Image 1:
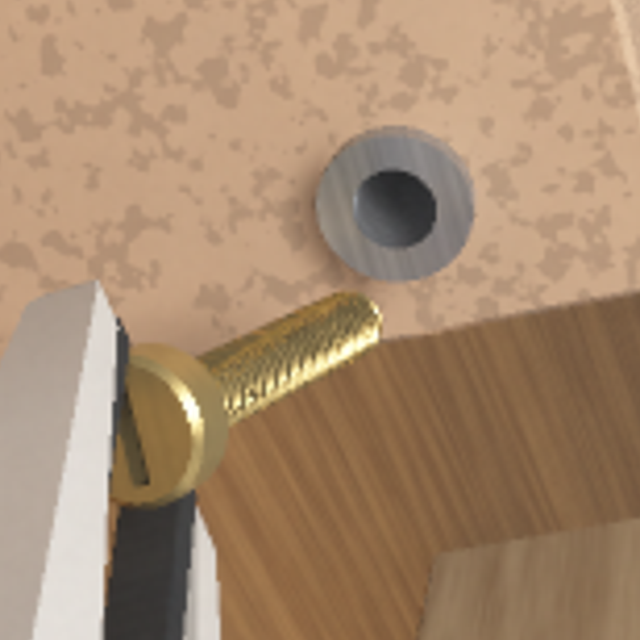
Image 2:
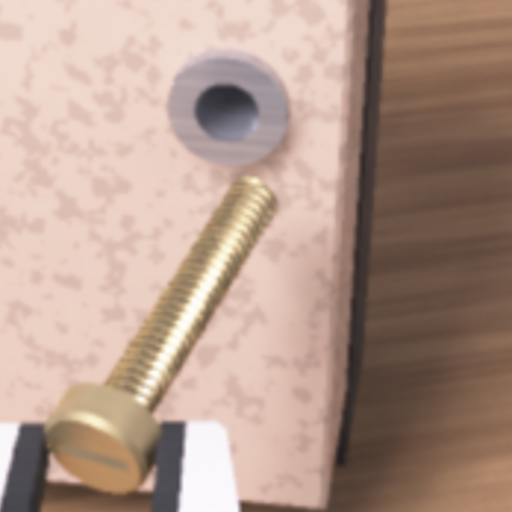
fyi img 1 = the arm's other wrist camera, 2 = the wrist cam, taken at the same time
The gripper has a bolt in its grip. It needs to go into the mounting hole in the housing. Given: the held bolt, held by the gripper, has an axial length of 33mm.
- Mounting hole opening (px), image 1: (394,209)
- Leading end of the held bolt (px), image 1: (351,322)
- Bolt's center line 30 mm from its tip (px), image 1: (152,422)
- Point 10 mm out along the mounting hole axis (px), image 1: (378,265)
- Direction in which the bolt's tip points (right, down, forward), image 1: [0.41, -0.20, 0.89]
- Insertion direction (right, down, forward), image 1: [0.14, -0.42, 0.89]
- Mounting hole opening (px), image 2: (226,113)
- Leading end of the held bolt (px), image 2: (255,196)
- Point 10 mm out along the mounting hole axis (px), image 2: (210,165)
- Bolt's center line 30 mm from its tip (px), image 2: (109,430)
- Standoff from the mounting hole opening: 9.5 mm
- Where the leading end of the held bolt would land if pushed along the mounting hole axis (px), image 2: (268,145)
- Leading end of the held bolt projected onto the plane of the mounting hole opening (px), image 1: (368,268)
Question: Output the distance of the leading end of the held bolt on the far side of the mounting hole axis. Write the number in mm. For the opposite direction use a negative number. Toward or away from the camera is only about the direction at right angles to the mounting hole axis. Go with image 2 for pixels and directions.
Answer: 2.1
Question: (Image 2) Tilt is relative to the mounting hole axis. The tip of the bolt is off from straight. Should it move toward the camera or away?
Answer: away
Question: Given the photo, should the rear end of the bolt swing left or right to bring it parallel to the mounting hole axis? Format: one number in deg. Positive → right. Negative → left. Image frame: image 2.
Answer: 12
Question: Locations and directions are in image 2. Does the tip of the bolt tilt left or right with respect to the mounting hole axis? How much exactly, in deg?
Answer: Right, 12°
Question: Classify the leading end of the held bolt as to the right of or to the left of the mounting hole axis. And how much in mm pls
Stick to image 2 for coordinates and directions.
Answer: Right, 4.7 mm
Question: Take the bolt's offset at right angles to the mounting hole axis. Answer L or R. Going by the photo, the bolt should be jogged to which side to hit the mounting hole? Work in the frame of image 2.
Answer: L
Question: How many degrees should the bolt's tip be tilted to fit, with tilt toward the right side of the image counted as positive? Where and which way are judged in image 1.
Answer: -19°
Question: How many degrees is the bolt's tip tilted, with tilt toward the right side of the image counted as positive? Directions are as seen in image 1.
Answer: 19°
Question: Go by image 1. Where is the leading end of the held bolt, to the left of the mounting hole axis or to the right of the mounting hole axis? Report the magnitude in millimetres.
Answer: Left, 0.6 mm
